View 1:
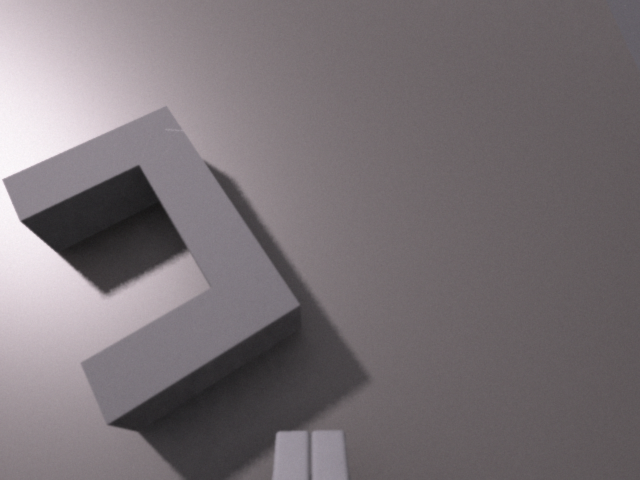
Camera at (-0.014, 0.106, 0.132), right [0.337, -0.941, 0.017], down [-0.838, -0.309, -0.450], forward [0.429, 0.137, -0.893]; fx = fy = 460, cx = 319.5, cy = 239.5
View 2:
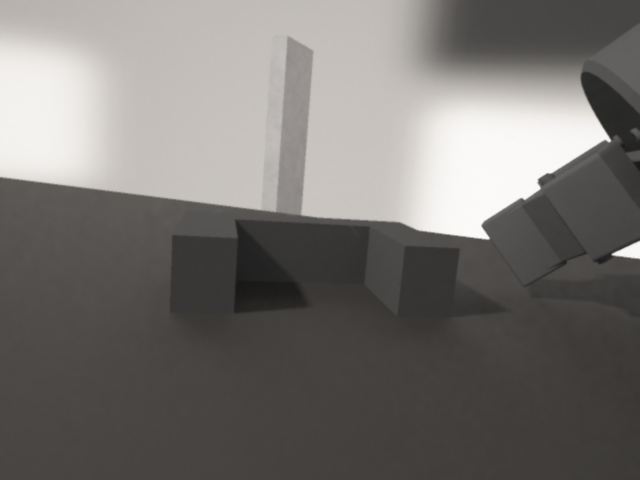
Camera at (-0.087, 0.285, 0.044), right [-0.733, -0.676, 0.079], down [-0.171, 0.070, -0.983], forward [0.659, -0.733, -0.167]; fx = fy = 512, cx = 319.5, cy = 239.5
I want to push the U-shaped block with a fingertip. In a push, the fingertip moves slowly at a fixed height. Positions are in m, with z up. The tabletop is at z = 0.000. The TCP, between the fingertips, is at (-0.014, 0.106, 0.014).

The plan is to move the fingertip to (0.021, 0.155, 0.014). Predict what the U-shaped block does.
It slides along with almost no turn.

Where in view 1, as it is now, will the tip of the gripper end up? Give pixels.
(189, 273)
